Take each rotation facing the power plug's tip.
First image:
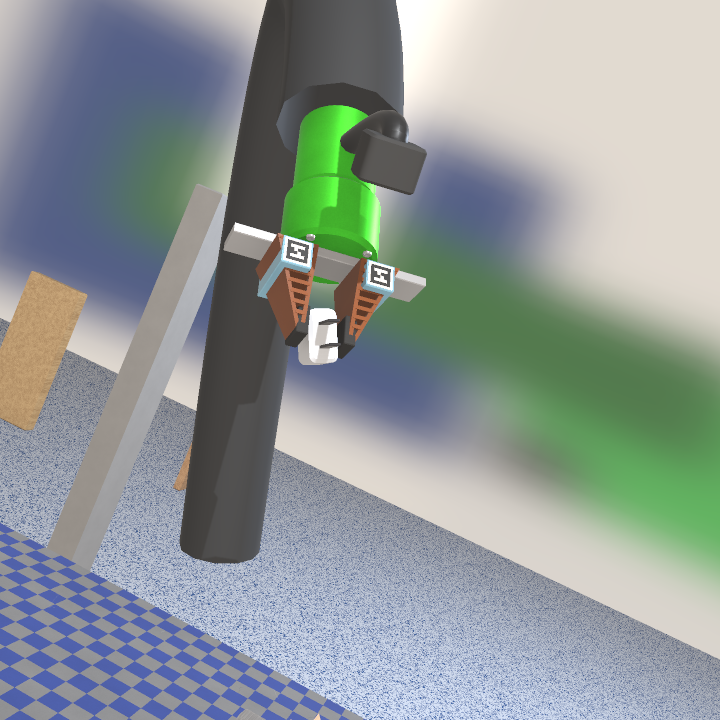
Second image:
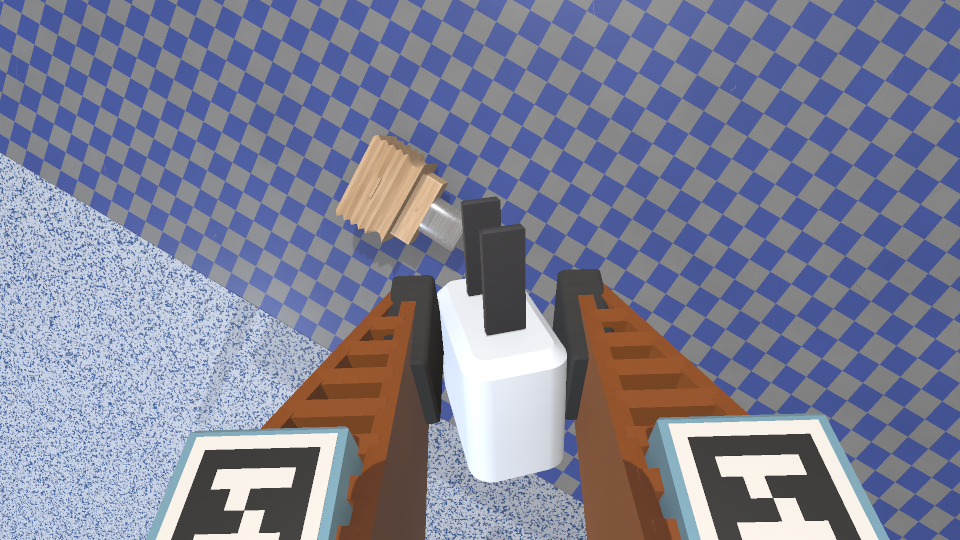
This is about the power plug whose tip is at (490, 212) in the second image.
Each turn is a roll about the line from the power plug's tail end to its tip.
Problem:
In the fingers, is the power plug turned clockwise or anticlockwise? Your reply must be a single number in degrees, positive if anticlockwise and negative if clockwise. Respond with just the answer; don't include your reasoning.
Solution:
14

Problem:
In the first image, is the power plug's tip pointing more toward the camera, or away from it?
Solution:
Toward
